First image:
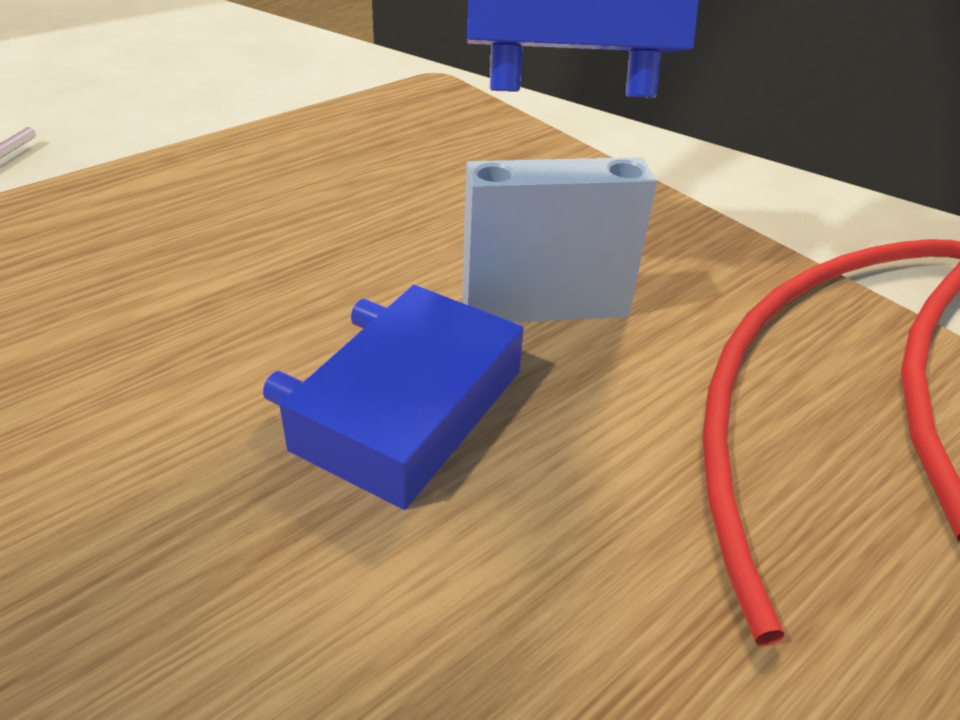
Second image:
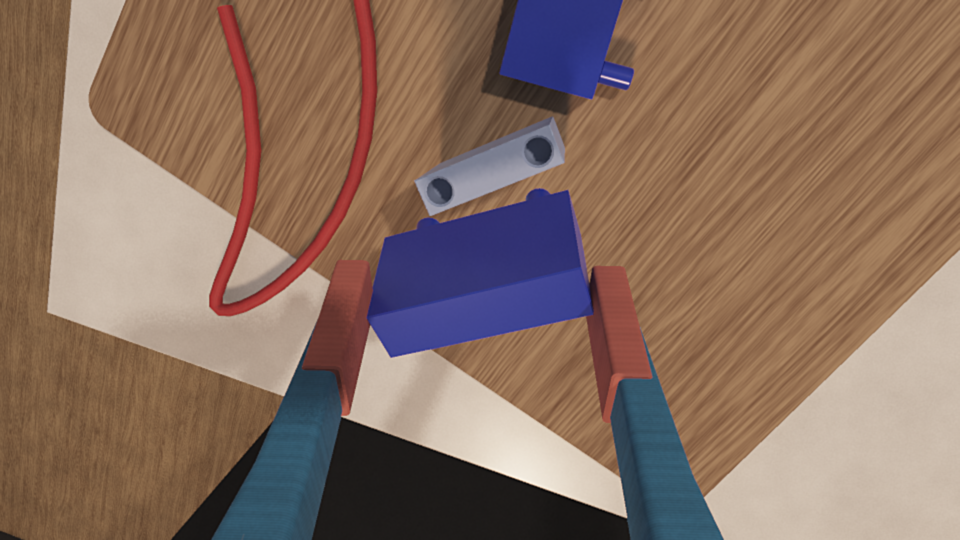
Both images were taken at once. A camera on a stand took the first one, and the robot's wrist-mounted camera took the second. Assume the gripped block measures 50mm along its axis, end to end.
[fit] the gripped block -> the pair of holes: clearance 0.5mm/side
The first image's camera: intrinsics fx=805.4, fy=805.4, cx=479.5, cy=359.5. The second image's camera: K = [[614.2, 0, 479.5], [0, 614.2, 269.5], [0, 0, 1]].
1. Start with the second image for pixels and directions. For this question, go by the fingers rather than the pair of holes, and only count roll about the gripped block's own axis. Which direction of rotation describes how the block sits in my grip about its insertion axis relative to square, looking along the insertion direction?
Counterclockwise
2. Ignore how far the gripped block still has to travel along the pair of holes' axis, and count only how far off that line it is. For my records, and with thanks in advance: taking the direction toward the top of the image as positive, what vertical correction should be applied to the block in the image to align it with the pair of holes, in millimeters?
+11 mm
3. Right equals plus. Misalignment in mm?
1 mm
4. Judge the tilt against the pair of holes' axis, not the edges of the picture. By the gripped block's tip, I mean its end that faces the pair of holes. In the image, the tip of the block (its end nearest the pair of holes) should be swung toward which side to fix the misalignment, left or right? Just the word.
right
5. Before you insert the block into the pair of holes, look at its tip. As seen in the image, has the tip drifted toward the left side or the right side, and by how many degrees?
The left side, 6 degrees
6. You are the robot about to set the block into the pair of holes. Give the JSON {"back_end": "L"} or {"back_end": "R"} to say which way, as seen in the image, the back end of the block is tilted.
{"back_end": "R"}
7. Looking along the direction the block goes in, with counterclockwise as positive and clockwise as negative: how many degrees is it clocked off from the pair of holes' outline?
-6°
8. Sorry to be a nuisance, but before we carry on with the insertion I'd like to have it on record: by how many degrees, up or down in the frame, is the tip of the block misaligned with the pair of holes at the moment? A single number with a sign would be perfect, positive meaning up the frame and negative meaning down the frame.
+22°
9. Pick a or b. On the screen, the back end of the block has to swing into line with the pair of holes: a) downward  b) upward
b
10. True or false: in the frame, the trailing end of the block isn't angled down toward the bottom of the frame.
False
